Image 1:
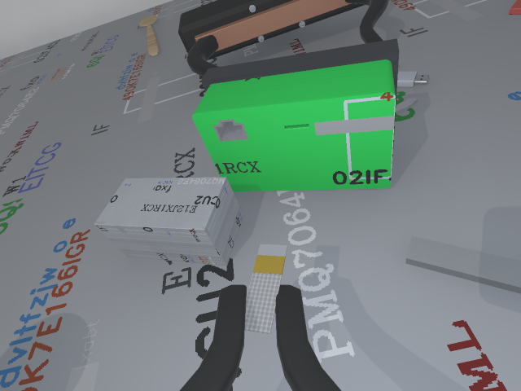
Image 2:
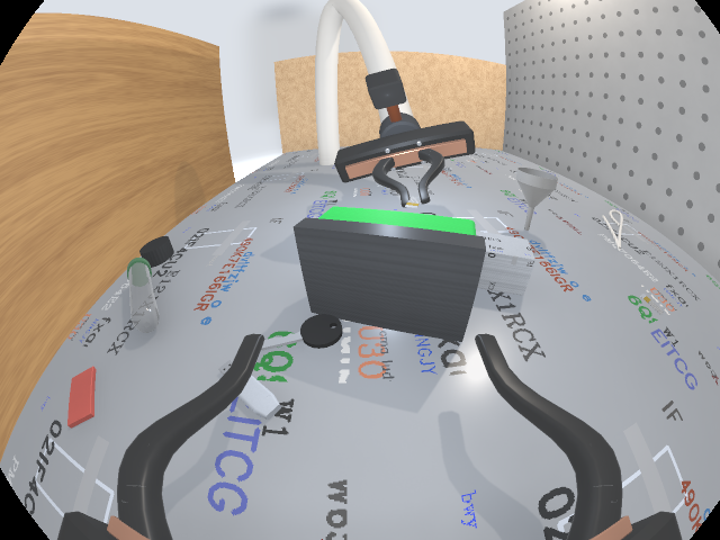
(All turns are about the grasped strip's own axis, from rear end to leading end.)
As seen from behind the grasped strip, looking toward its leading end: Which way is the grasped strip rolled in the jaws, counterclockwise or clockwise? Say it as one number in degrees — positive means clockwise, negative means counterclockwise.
-16
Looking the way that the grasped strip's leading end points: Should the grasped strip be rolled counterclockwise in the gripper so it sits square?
no
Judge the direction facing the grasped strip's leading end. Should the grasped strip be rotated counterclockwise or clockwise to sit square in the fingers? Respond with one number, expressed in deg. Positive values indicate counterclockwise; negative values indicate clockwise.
+16
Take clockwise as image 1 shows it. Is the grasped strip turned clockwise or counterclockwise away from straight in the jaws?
counterclockwise
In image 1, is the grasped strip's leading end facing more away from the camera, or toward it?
away
